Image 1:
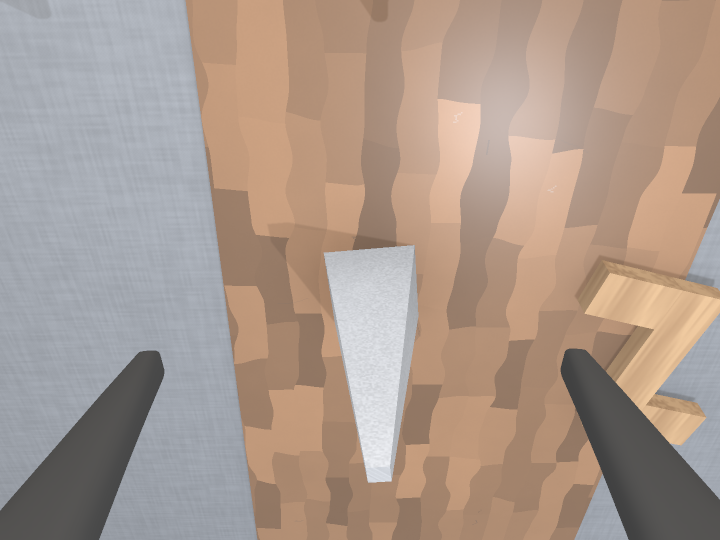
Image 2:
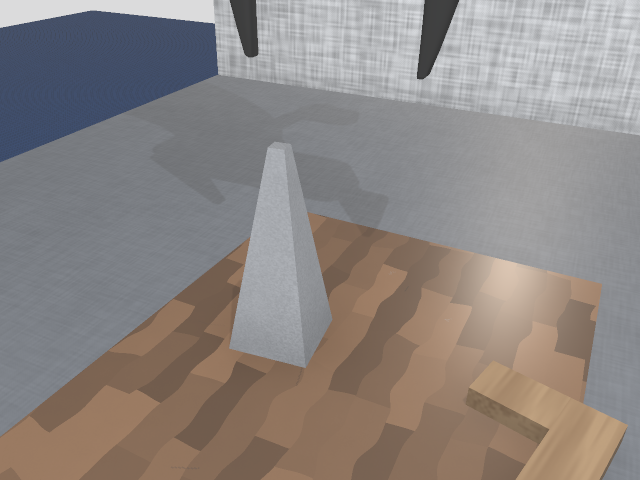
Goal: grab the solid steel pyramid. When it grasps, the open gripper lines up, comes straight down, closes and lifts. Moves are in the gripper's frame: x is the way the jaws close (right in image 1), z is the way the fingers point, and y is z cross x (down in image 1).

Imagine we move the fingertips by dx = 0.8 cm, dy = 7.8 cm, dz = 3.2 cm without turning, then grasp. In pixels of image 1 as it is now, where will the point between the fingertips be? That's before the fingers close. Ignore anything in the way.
(383, 453)

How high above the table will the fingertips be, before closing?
10.5 cm

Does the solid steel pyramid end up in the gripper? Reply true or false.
true
